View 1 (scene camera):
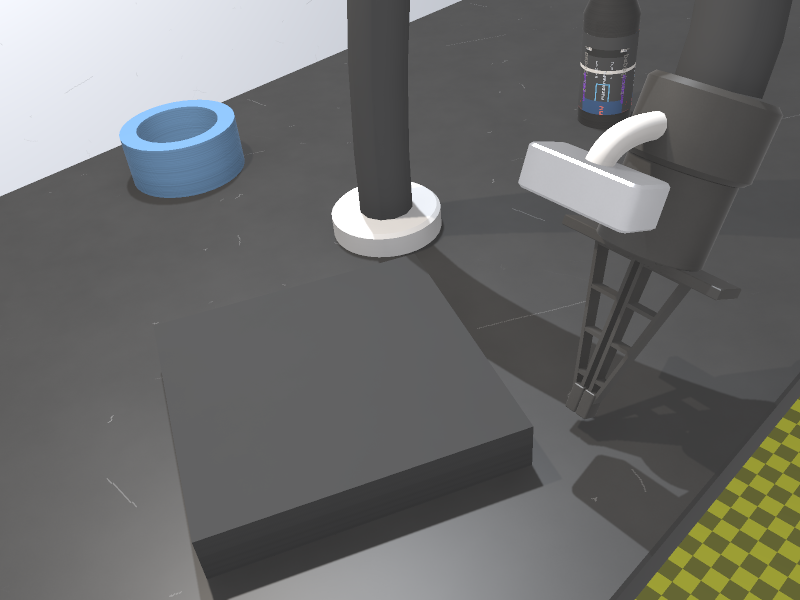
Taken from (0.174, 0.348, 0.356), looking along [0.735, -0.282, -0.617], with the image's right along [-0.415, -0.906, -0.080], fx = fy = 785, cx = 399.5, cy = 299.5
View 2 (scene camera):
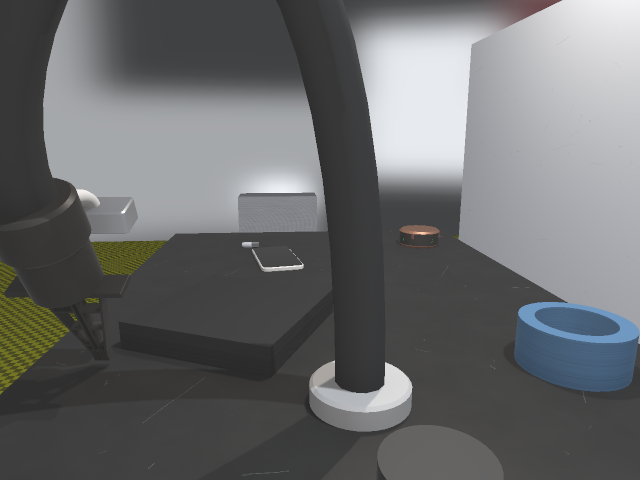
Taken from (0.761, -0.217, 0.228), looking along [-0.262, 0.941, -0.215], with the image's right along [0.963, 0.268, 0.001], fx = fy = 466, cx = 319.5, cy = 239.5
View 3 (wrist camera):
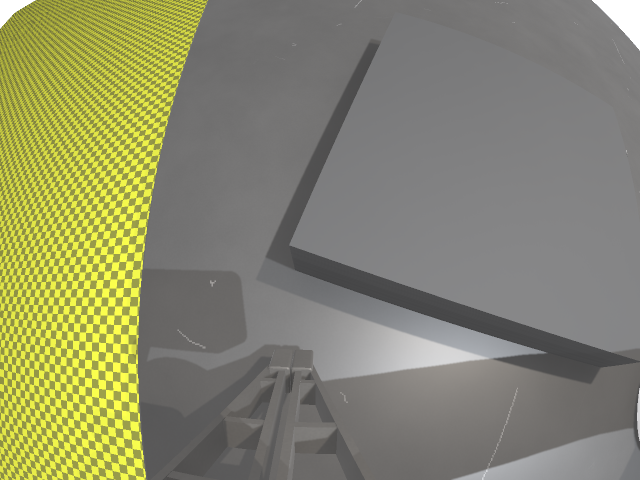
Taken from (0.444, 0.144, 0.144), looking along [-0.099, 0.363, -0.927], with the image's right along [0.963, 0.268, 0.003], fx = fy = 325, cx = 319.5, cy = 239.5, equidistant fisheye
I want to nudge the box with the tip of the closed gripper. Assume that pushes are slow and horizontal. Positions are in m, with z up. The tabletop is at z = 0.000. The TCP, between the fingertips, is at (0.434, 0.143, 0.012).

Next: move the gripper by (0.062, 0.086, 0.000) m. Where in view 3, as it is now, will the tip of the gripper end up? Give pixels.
(467, 212)

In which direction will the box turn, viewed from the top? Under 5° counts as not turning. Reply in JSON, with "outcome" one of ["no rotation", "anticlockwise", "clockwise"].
{"outcome": "no rotation"}
